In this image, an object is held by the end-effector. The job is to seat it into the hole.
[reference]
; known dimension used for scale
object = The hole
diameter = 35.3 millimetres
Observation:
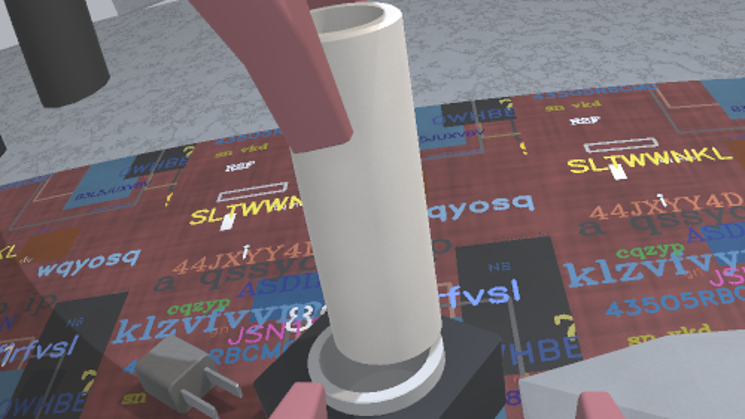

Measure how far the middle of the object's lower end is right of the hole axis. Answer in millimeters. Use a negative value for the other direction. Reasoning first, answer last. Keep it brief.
Tip at (387, 328), hole at (374, 350)
Gap along the axis ≈ 3.4 mm
Pushed straight in, it lands at (389, 336)
Its miss has a component of 18.1 px right
Scale that way ≈ 3.19 px/mm
Offset = 18.1 / 3.19 = 5.7 mm
So: 5.7

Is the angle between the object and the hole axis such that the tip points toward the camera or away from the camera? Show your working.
If it were straight, the object would be seen about 49° from end-on
It's seen about 52° from end-on
Its rear end leans 52 - 49 = 3° away from the camera, so its tip points toward the camera
So: Toward

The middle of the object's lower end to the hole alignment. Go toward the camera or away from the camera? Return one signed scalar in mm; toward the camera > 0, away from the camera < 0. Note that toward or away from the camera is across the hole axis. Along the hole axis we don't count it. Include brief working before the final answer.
Tip at (387, 328), hole at (374, 350)
Gap along the axis ≈ 3.4 mm
Pushed straight in, it lands at (389, 336)
Its miss has a component of 10.2 px away from the camera
Scale that way ≈ 2.14 px/mm
Offset = 10.2 / 2.14 = 4.8 mm
So: 4.8

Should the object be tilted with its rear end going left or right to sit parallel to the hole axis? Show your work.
Tip at (387, 328)
50 mm back along its center line: (361, 187)
If it were straight, that would be at (357, 193)
The difference has a component of 5.7 px right
At about 3.66 px/mm, that's 5.7 / 3.66 = 1.6 mm
Its rear end leans asin(1.6 / 50) = 2° that way, so its tip points left
So: Left
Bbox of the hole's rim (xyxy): [319, 313, 430, 392]
